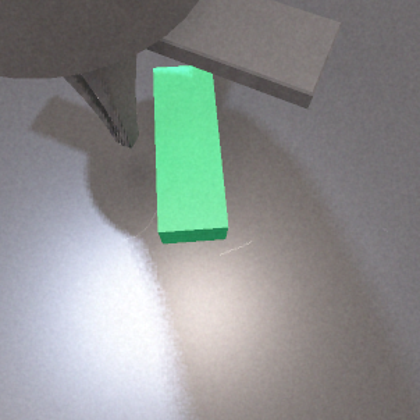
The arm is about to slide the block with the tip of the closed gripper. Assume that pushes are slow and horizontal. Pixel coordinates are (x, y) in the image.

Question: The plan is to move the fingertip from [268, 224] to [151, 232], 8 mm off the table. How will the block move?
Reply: It slides, and turns clockwise by about 40° (seen from above).
